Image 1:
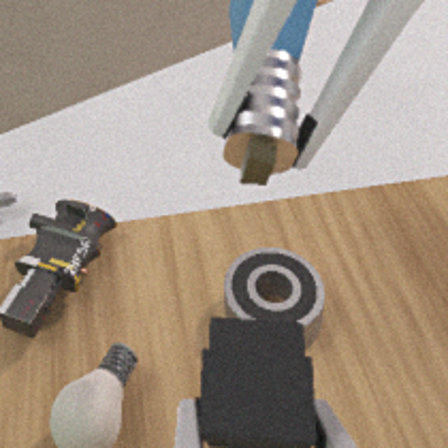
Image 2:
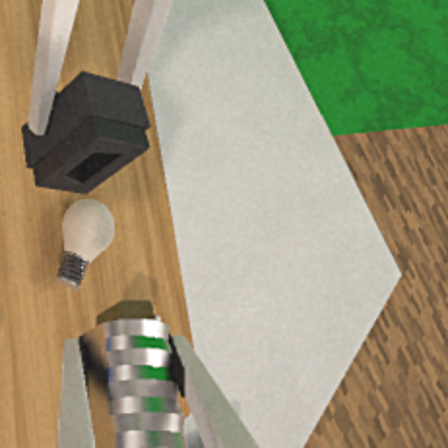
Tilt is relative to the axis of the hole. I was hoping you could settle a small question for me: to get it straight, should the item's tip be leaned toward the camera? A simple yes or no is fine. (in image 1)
No
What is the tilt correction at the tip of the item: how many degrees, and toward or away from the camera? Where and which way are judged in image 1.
2.2° away from the camera
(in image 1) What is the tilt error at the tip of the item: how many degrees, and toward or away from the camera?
2.2° toward the camera
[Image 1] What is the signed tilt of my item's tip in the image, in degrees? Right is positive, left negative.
-5.5°
